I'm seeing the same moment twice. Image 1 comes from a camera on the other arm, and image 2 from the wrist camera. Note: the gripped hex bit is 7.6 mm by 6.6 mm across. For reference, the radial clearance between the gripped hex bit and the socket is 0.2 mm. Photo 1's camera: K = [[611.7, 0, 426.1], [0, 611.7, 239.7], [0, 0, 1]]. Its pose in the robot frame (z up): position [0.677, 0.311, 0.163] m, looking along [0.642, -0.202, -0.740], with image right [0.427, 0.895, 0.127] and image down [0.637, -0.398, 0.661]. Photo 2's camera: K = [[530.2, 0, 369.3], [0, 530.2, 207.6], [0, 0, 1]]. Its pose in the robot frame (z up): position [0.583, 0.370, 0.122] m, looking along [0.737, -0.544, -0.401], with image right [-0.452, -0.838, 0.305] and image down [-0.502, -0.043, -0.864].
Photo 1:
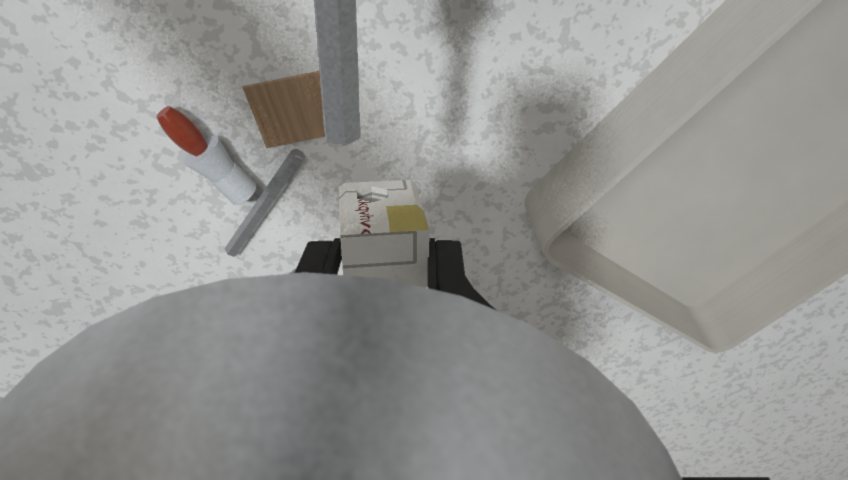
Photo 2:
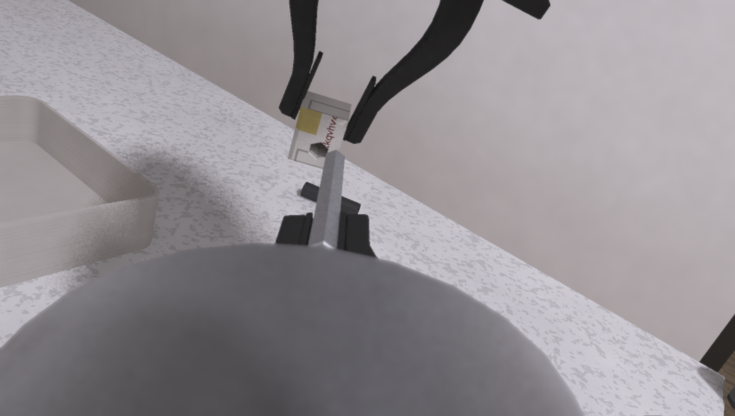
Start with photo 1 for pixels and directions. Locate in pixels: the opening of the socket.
[372, 194]
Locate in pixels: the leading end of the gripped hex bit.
[342, 136]
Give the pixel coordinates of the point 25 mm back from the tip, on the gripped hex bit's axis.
[335, 11]
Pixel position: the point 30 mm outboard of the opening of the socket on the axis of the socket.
[367, 58]
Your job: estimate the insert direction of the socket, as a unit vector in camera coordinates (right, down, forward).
[-0.01, 0.87, 0.50]
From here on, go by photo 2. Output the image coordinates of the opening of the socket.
[318, 151]
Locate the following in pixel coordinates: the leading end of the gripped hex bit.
[334, 159]
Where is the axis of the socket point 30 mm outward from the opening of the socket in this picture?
[307, 195]
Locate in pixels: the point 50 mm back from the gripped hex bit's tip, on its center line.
[326, 218]
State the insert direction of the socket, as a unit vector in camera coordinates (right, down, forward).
[0.05, -0.59, 0.81]
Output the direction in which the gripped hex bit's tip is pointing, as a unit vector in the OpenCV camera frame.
[-0.02, -0.40, 0.92]
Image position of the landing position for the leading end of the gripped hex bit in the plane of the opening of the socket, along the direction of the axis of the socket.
[339, 135]
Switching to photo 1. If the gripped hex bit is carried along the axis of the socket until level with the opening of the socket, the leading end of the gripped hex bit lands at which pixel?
[347, 213]
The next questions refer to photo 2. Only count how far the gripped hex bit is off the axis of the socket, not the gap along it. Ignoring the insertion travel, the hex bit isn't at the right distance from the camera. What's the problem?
It's too close to the camera.
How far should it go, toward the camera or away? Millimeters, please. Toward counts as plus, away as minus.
-8.6 mm
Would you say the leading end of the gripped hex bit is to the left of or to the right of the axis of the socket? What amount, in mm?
right, 6.4 mm
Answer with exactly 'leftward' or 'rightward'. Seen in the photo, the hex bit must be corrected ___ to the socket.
leftward
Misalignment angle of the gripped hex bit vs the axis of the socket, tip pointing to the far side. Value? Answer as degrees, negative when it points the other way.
13.4
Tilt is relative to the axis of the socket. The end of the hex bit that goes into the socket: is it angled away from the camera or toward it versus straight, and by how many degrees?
Away from the camera, 13.4°
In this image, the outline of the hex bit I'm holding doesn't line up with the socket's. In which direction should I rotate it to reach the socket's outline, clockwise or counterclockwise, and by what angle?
Clockwise, 6.7°.
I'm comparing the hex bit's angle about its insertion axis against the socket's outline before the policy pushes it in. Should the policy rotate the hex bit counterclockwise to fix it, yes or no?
No.
